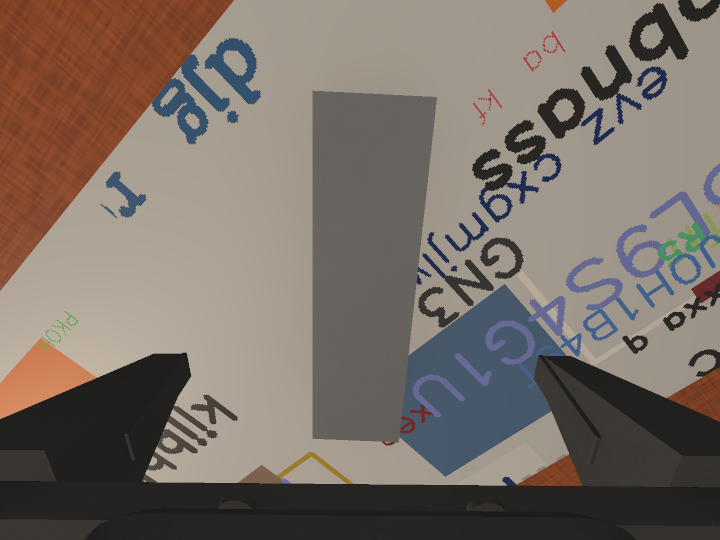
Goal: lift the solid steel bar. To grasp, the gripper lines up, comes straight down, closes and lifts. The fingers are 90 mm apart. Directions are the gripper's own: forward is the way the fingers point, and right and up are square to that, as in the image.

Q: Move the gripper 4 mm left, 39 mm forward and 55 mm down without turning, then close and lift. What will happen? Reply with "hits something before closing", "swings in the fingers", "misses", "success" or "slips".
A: swings in the fingers

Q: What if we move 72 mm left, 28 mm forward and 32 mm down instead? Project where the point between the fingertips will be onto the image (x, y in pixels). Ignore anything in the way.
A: (160, 392)

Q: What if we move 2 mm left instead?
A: (352, 365)

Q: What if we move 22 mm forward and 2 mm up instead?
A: (362, 316)

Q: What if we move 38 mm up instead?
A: (360, 223)

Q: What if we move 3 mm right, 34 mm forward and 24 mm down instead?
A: (371, 364)

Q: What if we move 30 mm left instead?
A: (247, 364)

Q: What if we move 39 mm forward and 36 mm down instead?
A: (361, 381)
